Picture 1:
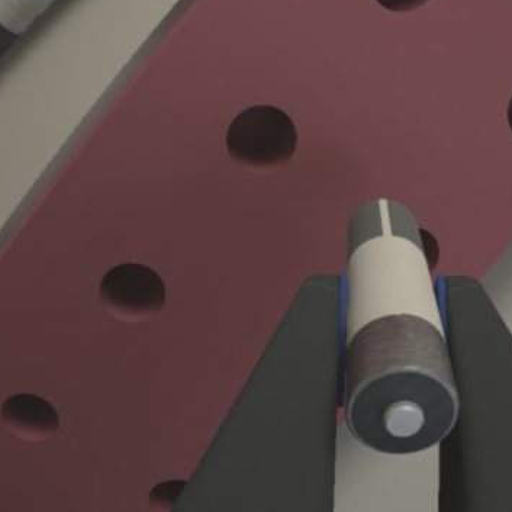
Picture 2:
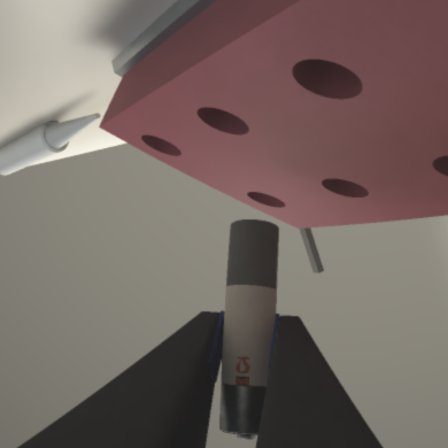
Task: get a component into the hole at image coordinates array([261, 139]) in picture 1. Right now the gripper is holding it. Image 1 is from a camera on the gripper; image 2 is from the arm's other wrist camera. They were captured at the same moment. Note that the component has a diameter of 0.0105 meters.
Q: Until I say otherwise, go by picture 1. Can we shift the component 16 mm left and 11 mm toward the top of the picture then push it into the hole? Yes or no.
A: No. Tilt the component's tail end 13.8° right, pivoting on its leading end. Then make that move, and guide it straight in.
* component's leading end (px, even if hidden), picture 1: (382, 231)
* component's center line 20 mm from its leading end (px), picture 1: (389, 294)
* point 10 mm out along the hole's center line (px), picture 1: (270, 156)
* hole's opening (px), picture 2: (344, 188)
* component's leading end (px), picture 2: (254, 225)
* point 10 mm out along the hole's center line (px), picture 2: (334, 227)
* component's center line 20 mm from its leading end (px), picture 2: (250, 317)
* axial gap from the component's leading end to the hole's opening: 17 mm
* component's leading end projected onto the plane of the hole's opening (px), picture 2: (276, 156)
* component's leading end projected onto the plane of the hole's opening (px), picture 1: (354, 195)

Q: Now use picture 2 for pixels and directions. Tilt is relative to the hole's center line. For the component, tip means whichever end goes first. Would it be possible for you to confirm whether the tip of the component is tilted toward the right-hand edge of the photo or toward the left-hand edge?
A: It is tilted toward the left-hand edge.

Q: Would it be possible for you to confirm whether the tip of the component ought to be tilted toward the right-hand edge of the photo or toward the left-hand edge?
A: It ought to be tilted toward the right-hand edge.
